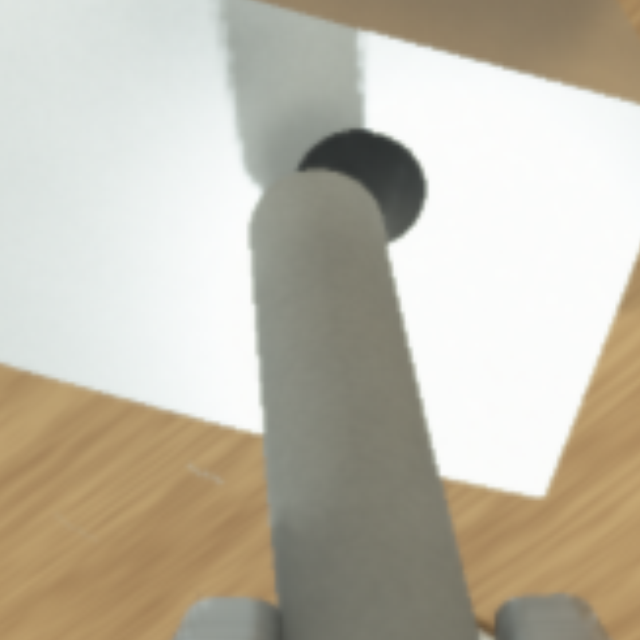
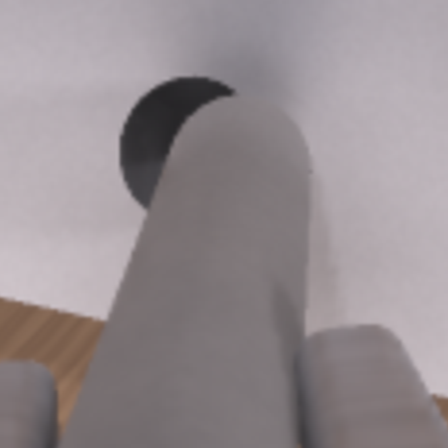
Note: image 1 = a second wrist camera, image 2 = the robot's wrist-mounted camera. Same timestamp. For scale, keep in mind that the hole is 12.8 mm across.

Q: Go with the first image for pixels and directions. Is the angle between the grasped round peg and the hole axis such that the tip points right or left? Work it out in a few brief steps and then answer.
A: Tip at (314, 222)
50 mm back along its center line: (365, 555)
If it were straight, that would be at (323, 520)
The difference has a component of 39.3 px right
At about 15.16 px/mm, that's 39.3 / 15.16 = 2.6 mm
Its tail end leans asin(2.6 / 50) = 3° that way, so its tip points left
Answer: Left
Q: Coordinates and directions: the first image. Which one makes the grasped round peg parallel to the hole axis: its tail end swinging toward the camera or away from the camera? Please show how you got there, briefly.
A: If it were straight, the grasped round peg would be seen about 24° from end-on
It's seen about 27° from end-on
Its tail end leans 27 - 24 = 3° away from the camera, so its tip points toward the camera
Answer: Toward
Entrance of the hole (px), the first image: (360, 191)
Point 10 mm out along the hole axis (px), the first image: (364, 233)
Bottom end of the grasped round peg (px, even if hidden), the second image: (240, 166)
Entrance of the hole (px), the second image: (190, 150)
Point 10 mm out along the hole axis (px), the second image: (188, 184)
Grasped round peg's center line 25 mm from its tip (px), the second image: (224, 246)
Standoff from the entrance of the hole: 7.0 mm
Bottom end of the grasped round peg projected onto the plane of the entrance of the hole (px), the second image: (240, 144)
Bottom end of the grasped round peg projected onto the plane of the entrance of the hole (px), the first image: (313, 193)
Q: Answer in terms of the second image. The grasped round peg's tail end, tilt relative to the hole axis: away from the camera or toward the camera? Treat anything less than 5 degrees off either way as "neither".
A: neither
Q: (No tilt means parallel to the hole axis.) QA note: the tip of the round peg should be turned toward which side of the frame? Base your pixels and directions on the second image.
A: Left
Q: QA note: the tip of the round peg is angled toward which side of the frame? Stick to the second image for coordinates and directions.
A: Right
